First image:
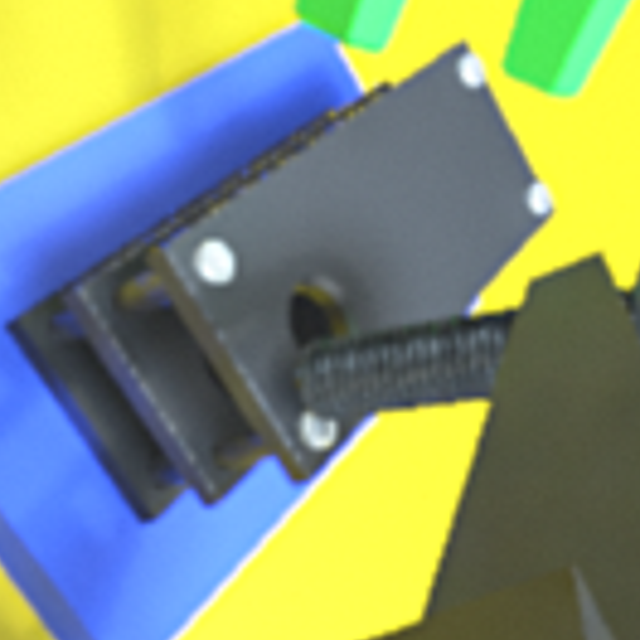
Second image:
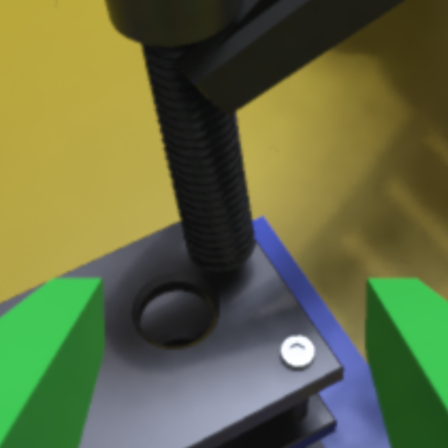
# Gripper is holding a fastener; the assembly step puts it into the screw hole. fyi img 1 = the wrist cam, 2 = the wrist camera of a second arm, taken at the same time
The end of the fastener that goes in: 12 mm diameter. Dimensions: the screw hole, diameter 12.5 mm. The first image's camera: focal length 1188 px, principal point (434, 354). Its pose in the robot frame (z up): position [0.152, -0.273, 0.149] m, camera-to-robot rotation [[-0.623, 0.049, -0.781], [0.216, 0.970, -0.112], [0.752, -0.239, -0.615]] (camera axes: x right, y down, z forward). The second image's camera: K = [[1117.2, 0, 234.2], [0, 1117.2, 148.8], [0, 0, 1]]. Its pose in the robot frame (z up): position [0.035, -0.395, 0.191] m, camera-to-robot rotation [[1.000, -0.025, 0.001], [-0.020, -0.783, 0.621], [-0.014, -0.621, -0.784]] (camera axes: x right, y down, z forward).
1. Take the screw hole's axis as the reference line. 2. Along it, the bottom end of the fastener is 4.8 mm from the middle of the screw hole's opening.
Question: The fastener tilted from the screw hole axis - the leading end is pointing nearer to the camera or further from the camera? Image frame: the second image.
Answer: Nearer

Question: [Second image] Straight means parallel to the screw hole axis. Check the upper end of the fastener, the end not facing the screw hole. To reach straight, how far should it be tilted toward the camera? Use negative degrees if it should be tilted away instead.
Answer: 7°

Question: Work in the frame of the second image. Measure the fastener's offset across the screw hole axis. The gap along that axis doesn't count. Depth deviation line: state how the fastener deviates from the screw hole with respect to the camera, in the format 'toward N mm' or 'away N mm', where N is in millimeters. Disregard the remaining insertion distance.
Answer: away 8.9 mm

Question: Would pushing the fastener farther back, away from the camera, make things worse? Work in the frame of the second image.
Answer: Yes

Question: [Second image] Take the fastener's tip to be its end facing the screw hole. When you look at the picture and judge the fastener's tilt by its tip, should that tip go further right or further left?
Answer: The tip should go further left.

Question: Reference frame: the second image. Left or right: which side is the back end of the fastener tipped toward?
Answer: Left

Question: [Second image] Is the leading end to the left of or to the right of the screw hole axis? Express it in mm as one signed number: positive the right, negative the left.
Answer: 8.3

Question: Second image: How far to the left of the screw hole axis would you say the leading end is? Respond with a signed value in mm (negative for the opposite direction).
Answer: -8.3
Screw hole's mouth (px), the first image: (324, 323)
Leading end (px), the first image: (323, 380)
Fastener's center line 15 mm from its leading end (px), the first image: (410, 367)
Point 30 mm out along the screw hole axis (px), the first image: (481, 265)
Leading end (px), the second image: (221, 245)
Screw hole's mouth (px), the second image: (175, 310)
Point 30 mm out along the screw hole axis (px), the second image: (164, 204)
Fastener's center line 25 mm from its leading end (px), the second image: (201, 140)
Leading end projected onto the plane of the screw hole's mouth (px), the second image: (221, 261)
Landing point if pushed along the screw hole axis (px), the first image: (299, 388)

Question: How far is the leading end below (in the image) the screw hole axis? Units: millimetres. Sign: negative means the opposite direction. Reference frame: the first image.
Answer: 7.8
